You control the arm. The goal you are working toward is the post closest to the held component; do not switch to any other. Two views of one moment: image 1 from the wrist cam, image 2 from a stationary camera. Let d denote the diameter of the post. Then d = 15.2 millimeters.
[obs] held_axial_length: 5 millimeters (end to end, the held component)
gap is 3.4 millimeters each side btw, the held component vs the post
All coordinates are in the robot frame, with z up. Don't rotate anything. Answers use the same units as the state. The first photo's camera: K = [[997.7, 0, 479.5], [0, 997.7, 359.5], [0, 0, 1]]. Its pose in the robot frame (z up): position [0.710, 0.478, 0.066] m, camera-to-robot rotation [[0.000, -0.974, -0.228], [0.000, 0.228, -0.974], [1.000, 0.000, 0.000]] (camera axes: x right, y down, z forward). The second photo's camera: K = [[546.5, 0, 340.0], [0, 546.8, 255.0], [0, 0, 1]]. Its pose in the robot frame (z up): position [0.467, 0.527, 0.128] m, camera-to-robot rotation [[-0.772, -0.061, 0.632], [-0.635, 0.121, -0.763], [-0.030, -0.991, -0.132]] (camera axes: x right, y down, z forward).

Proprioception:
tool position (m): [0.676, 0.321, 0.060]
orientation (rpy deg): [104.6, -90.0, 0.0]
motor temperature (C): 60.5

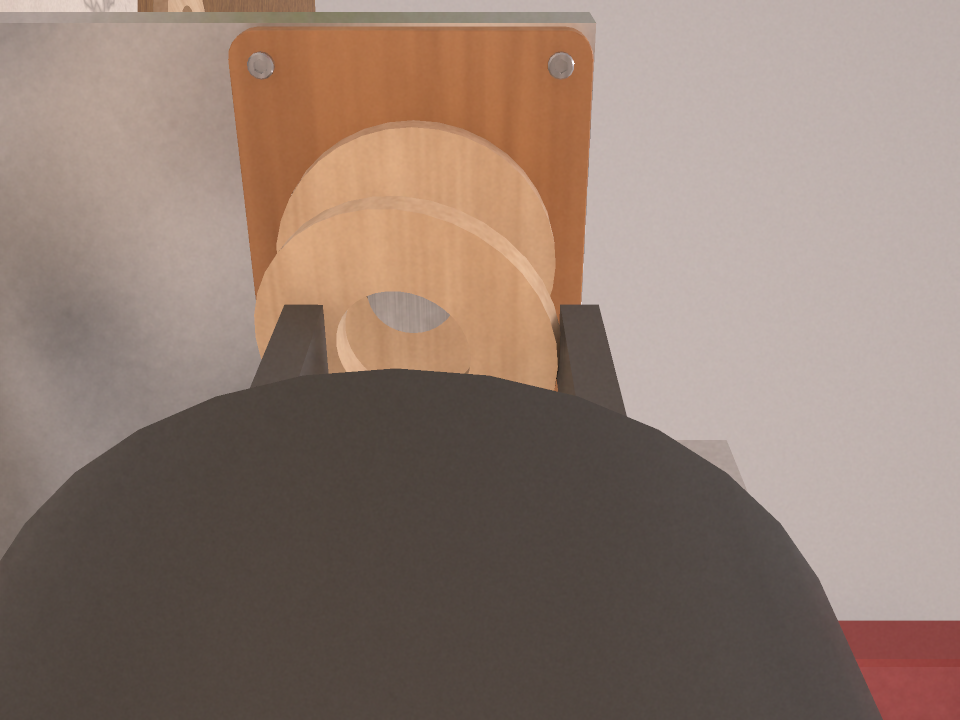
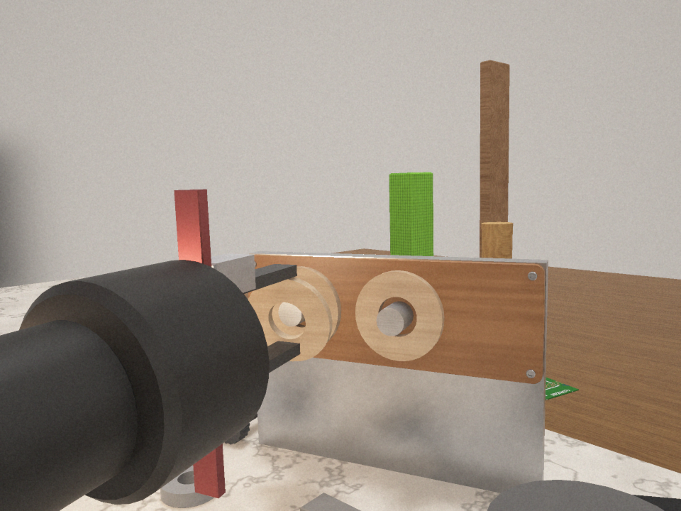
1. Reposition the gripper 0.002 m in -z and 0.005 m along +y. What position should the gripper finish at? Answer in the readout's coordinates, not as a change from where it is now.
[0.676, 0.326, 0.058]
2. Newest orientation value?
[104.6, -90.0, 0.0]
